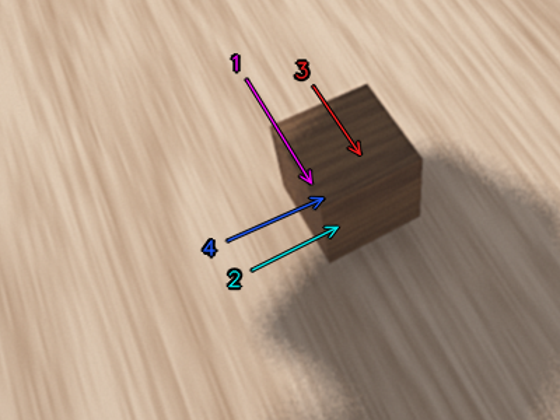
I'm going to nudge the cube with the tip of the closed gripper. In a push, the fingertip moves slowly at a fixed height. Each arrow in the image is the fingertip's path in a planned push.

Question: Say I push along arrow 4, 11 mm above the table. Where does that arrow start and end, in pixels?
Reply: From (227, 240) to (322, 198)

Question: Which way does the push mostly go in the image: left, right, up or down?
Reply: right

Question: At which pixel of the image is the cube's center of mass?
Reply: (348, 173)

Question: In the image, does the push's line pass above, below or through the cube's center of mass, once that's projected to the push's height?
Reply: Through it

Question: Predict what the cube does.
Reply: It slides along with almost no turn.
